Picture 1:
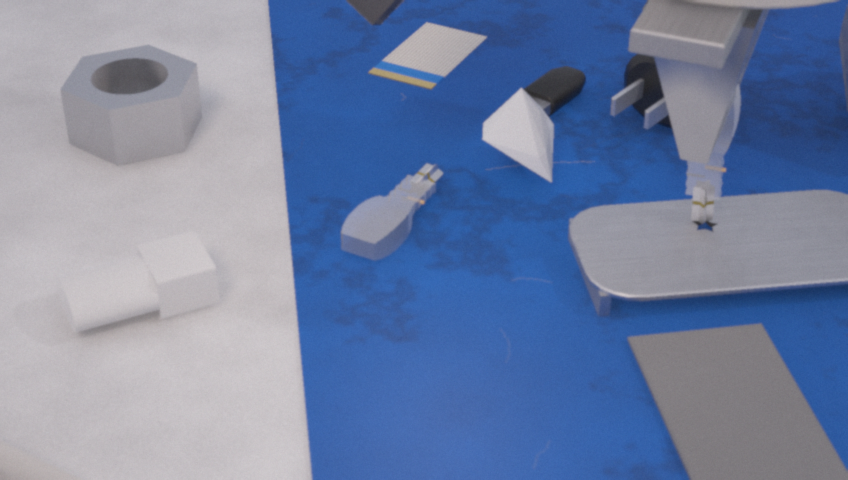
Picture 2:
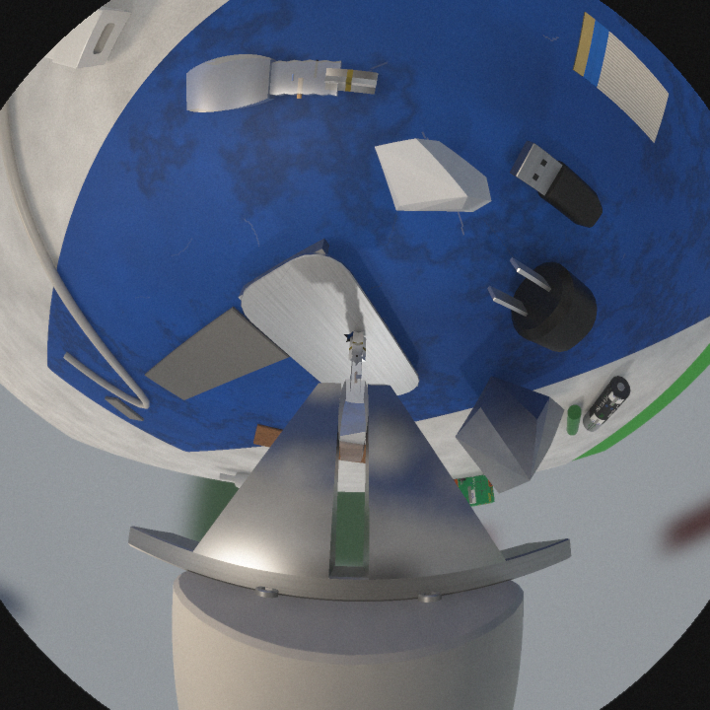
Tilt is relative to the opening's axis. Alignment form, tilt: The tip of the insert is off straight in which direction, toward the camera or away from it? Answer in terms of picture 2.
The tip is off straight by 3° away from the camera.
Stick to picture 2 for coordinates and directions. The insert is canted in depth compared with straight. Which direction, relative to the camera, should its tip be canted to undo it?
Toward the camera
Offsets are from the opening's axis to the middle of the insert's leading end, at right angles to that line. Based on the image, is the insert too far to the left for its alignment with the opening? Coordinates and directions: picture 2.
No
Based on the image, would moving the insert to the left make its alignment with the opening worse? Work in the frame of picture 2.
No
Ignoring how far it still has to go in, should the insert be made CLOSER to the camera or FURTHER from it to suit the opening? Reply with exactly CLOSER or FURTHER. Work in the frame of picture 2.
FURTHER
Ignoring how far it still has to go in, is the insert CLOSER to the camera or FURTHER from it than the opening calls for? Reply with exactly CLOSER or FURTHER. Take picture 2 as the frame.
CLOSER
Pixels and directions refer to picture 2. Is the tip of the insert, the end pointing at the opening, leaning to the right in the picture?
Yes
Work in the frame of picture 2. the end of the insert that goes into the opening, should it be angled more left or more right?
left
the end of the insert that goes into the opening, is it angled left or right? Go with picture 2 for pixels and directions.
right
